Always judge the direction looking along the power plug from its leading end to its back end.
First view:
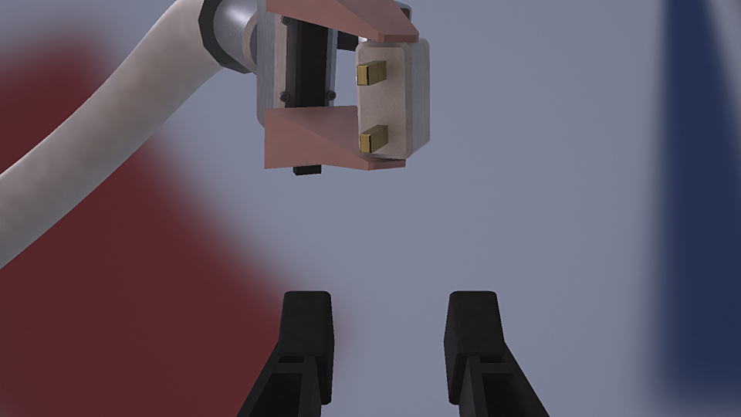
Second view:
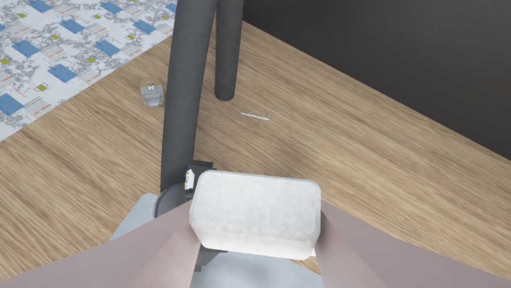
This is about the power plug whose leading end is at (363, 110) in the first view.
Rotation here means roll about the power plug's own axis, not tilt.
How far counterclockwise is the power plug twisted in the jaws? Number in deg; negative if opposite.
8
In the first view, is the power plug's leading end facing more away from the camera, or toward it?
toward
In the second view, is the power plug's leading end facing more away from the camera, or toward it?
away
